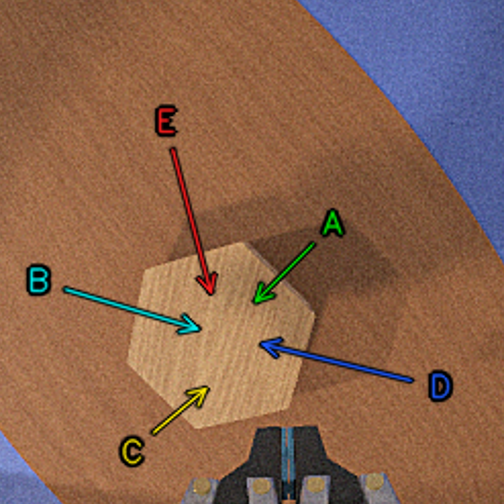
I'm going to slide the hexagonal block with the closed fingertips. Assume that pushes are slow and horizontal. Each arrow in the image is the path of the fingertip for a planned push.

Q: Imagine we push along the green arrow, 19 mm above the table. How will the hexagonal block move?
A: It slides along with almost no turn.
